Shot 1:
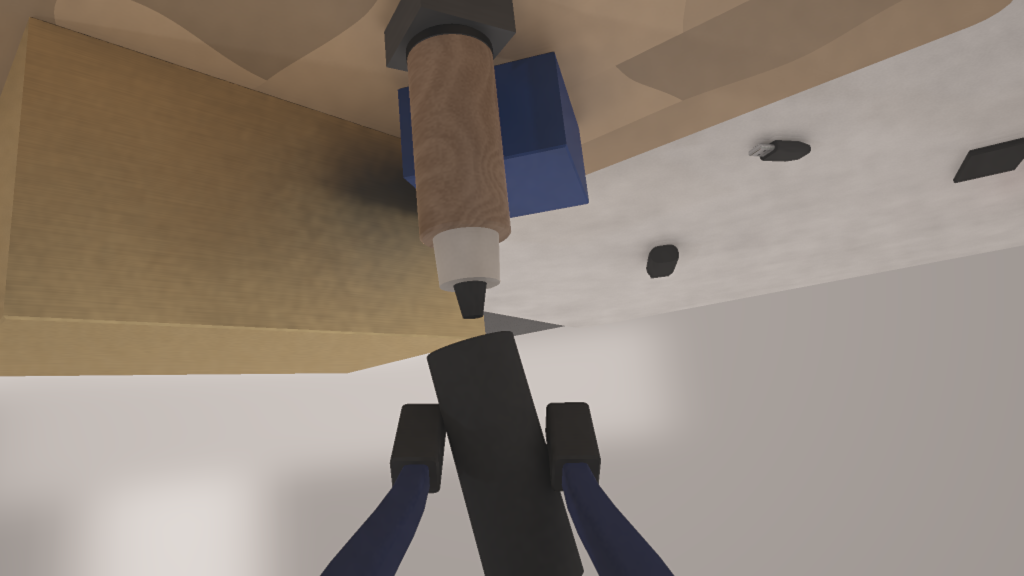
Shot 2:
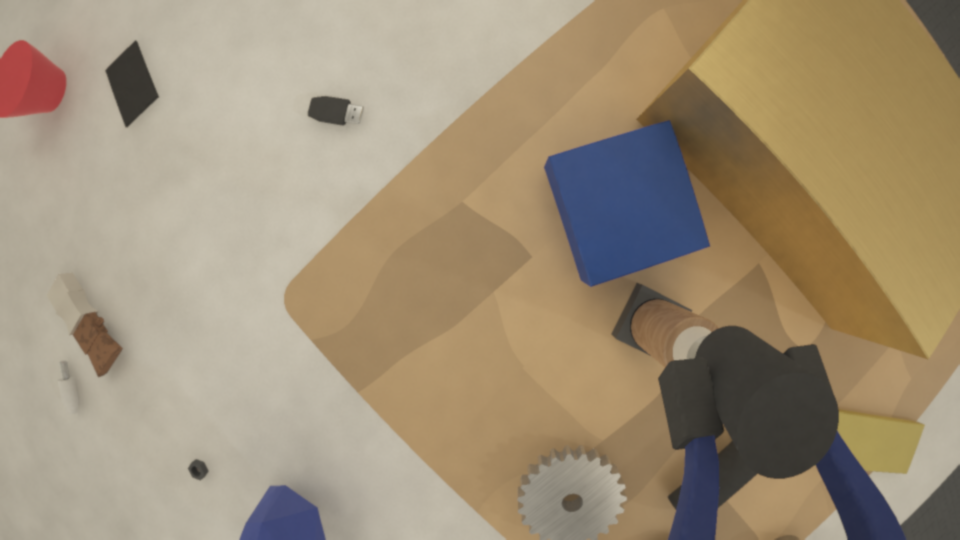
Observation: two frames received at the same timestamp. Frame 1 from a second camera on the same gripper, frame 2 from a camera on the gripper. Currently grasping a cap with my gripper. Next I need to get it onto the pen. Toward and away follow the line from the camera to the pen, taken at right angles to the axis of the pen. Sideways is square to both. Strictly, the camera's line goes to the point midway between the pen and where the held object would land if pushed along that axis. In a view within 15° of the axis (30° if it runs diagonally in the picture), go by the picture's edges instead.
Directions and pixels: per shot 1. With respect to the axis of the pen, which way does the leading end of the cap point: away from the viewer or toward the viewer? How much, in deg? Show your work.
If it were straight, the cap would be seen about 82° from end-on
It's seen about 83° from end-on
Its tail end leans 83 - 82 = 1° away from the viewer, so its leading end points toward the viewer
=> 1° toward

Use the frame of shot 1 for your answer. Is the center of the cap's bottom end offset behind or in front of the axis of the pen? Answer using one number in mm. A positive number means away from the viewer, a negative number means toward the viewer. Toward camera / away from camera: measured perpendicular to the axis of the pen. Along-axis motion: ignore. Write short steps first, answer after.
Shot 1: leading end at (469, 344), pen at (472, 317)
Shot 2: leading end at (729, 361), pen at (717, 364)
Let g be the gap along the axis, d the offset away from shot 1's camera, and s the offset to the right in shot 1
s ≈ -1.3 mm
In shot 1 it looks 6.1 mm out along the axis: 0.98 g + 0.18 d = 6.1
In shot 2 it looks -2.3 mm across the axis (down is positive): -0.85 d + 0.53 s = -2.3
Solving: g = 5.9 mm, d = 1.9 mm
=> 1.9

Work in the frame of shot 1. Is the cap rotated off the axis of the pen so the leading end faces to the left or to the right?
Left
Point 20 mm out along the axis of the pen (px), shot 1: (480, 406)
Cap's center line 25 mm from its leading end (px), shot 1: (500, 453)
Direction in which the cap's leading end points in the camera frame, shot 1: [-0.29, -0.94, 0.20]
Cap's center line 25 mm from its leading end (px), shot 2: (752, 386)
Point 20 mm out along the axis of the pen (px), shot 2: (745, 382)
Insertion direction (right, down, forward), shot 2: [0.07, -0.06, 1.00]
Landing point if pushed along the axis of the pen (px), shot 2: (721, 357)
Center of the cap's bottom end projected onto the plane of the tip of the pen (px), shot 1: (467, 319)

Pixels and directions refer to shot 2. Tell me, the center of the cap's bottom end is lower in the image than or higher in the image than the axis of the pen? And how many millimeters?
2.3 mm higher

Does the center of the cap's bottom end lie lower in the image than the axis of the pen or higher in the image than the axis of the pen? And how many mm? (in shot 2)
2.3 mm higher

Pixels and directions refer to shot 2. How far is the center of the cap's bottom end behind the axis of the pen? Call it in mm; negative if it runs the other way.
0.1
